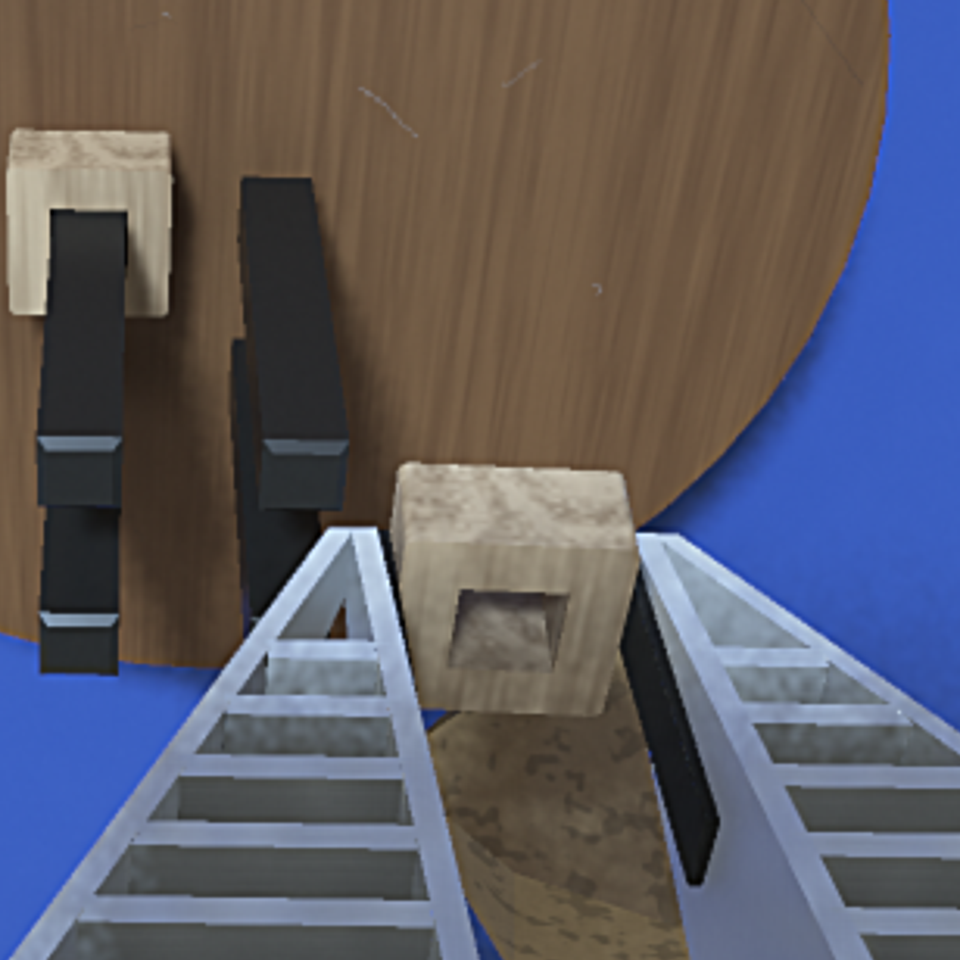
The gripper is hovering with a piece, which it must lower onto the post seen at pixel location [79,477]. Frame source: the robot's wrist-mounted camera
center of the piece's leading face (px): (496, 550)
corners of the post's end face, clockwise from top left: (45, 449), (112, 450), (111, 505), (46, 504)
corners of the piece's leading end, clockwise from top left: (399, 459), (625, 469), (586, 634), (376, 625)
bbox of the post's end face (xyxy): [45, 449, 112, 505]
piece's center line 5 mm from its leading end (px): (503, 600)
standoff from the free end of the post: 16.6 mm
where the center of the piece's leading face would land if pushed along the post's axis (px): (464, 412)

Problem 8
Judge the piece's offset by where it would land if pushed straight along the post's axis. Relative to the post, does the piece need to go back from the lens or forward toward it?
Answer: Back from the lens, 2.5 mm.

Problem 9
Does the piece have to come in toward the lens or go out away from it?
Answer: out

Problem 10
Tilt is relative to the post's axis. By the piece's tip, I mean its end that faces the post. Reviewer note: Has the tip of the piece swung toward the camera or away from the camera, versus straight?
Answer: The tip has swung 3.2° toward the camera.

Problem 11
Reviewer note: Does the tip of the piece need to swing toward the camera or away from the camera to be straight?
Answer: The tip needs to swing 3.2° away from the camera.

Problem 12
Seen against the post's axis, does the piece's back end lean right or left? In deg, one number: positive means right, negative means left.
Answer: -2.8

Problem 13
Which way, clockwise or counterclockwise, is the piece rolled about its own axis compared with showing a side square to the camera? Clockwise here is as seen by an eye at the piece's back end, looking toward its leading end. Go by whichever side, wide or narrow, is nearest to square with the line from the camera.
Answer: clockwise
